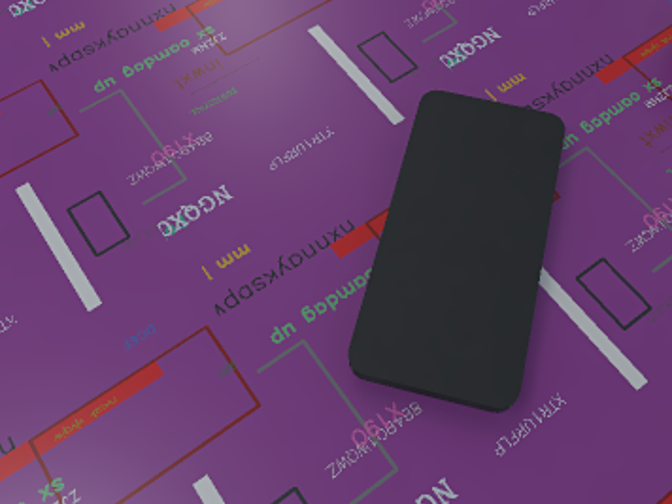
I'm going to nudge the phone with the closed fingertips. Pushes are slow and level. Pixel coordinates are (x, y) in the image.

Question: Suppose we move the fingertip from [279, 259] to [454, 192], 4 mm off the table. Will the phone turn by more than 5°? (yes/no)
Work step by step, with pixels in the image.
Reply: In the image, it goes mostly right.
The center of mass is at [464, 236].
The push's line passes above the center of mass.
Pushing right, above the center of mass, turns it clockwise.
Answer: yes
